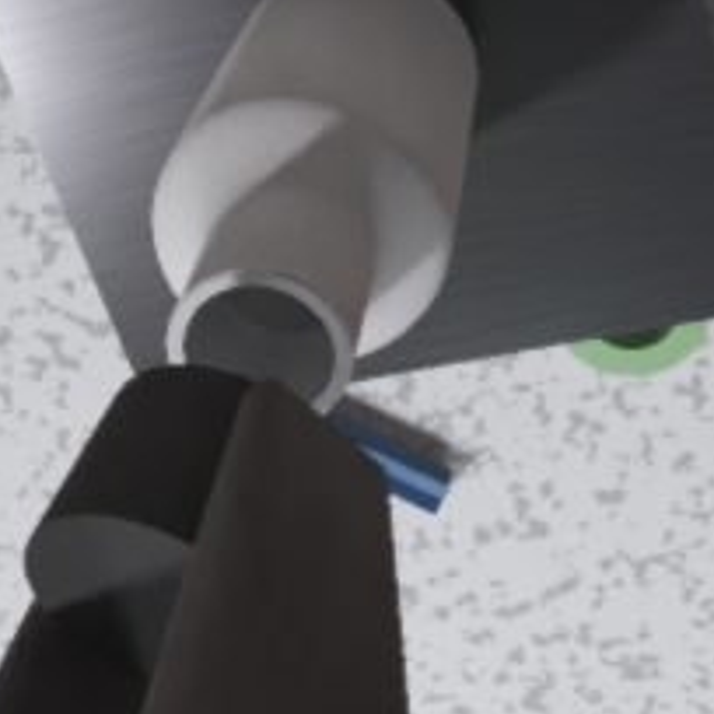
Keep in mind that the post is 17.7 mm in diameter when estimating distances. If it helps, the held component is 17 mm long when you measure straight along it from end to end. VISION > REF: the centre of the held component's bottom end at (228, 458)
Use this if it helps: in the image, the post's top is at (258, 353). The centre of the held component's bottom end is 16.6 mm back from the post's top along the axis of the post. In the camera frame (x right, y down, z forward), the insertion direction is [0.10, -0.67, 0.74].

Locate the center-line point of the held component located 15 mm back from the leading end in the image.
(157, 591)
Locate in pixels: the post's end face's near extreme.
(284, 275)
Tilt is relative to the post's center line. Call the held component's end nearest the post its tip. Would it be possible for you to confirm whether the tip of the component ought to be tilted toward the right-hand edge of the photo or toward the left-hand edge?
It ought to be tilted toward the left-hand edge.
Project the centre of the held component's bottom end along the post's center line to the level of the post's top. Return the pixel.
(261, 358)
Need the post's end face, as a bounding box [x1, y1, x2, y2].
[165, 270, 352, 432]
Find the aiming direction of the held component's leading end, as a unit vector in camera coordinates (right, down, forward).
[0.31, -0.78, 0.54]
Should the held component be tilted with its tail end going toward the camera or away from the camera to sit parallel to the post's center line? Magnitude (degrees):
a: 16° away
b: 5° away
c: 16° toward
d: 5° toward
c
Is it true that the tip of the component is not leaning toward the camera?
No
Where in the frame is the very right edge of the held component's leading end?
(346, 511)
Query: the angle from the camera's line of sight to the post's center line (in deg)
32°
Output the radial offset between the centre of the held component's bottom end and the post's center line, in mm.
0.5 mm
